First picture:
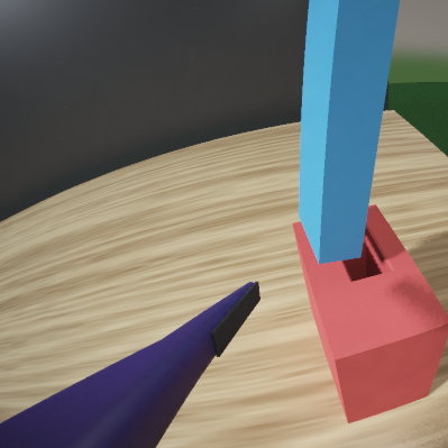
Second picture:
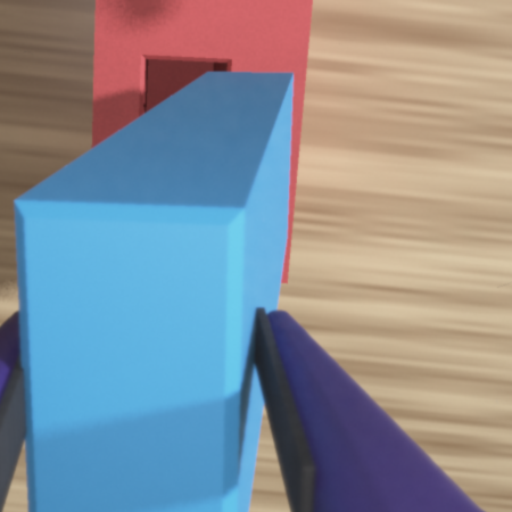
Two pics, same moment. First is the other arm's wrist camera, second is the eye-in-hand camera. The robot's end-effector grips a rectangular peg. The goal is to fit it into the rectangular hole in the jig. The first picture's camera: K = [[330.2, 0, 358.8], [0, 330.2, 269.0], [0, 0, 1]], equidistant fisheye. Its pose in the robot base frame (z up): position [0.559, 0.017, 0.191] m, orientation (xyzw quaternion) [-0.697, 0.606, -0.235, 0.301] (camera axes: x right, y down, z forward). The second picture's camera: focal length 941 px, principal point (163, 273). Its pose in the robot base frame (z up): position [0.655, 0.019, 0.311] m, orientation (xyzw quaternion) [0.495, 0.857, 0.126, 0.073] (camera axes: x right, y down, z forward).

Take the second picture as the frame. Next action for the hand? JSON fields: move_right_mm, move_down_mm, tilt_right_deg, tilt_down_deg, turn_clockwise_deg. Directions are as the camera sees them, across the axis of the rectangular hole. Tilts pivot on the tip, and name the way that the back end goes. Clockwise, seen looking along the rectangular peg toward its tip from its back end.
{"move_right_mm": -15.4, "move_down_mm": -1.2, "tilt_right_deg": 9, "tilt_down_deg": 0, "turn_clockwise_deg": 3}
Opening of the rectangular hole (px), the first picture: (359, 249)
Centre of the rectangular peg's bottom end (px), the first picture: (327, 237)
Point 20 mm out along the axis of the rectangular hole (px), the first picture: (357, 217)
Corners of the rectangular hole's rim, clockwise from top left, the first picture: (330, 231), (365, 223), (391, 269), (352, 280)
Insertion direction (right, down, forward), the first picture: [0.04, 0.71, 0.71]
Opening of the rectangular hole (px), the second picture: (182, 141)
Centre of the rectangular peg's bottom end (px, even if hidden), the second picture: (248, 154)
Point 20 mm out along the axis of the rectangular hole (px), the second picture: (183, 154)
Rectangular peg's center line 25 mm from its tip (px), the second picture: (240, 173)
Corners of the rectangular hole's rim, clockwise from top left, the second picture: (145, 59), (227, 63), (217, 219), (138, 216)
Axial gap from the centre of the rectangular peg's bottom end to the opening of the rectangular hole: 12.2 mm
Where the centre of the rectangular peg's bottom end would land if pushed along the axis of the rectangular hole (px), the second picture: (244, 146)
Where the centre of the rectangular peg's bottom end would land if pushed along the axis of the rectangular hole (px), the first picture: (329, 255)
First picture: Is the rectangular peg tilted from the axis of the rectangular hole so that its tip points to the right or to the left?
Left
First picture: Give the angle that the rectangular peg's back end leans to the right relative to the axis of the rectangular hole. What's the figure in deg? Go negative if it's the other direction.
9
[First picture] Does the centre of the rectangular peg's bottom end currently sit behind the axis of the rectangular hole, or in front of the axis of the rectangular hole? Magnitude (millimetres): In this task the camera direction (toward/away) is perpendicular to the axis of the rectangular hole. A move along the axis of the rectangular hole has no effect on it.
3.0 mm in front
